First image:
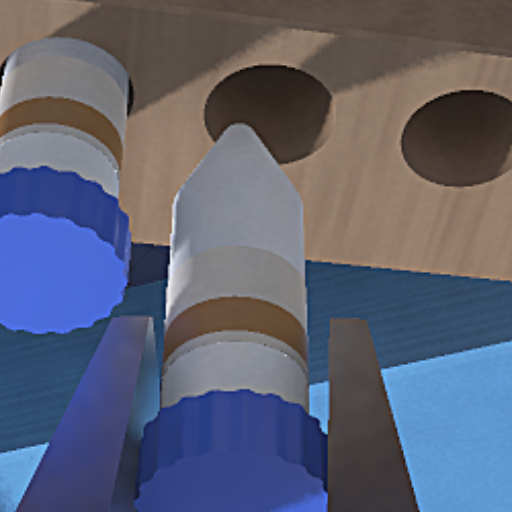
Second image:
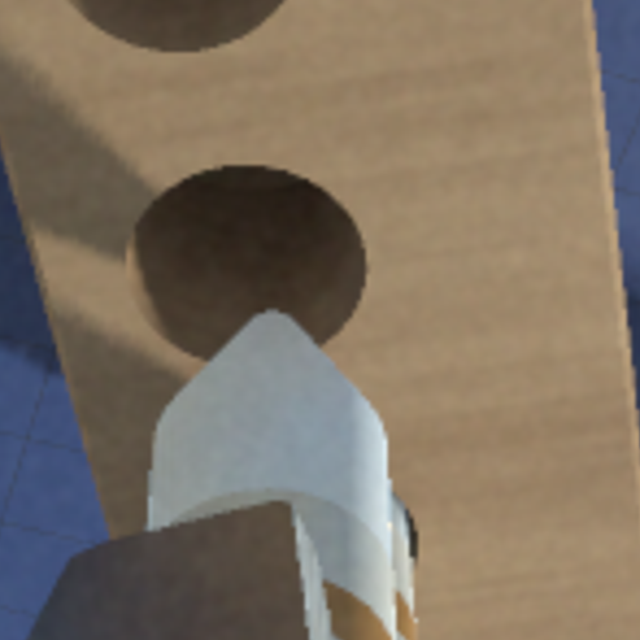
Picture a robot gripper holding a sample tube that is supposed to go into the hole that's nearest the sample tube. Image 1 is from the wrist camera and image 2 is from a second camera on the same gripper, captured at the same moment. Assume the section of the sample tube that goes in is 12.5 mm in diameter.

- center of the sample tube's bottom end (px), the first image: (239, 135)
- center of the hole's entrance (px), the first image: (270, 116)
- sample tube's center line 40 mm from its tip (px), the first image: (234, 453)
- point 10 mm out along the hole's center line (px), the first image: (271, 182)
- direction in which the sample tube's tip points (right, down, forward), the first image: [-0.04, -0.71, 0.71]
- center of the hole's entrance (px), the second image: (247, 269)
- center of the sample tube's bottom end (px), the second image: (272, 334)
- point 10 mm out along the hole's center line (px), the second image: (245, 370)
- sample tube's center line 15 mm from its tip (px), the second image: (269, 498)
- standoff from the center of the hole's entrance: 2.4 mm
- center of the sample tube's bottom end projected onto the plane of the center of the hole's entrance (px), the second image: (272, 310)
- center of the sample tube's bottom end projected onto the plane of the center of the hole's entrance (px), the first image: (239, 119)
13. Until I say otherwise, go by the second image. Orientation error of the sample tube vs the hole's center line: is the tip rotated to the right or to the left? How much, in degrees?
right, 1°
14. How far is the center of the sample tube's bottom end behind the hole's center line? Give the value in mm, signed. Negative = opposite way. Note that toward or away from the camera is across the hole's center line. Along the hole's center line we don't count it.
2.8
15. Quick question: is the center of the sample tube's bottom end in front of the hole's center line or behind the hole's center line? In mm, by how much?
behind, 2.8 mm
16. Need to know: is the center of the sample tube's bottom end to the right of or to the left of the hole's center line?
right
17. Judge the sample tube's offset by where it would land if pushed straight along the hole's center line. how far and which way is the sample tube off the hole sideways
1.5 mm right
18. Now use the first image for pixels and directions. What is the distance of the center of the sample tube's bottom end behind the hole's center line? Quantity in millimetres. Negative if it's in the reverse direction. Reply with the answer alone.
0.5
